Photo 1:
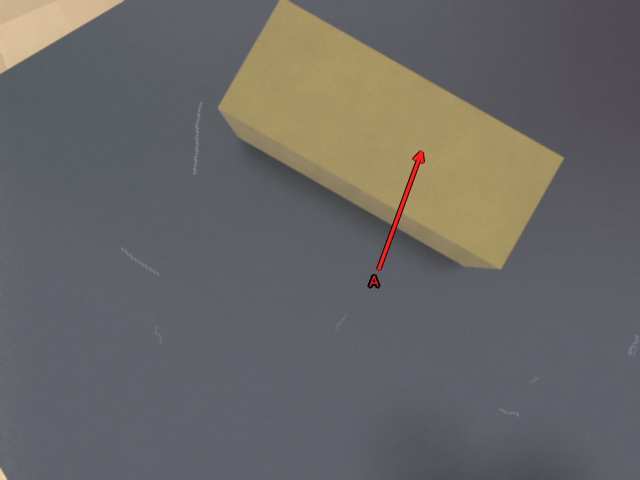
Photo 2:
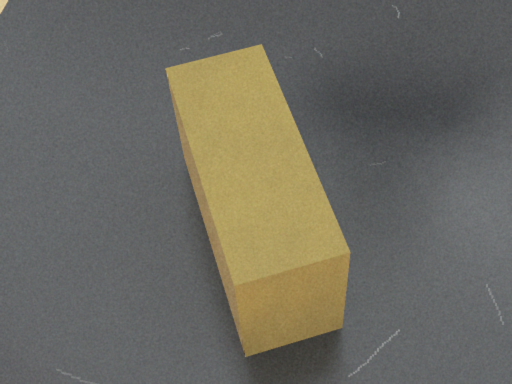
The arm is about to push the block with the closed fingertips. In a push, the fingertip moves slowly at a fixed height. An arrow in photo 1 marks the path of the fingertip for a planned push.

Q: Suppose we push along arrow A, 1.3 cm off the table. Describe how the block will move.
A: It slides, and turns counterclockwise by about 35° (seen from above).

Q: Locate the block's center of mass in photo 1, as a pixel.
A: [382, 146]
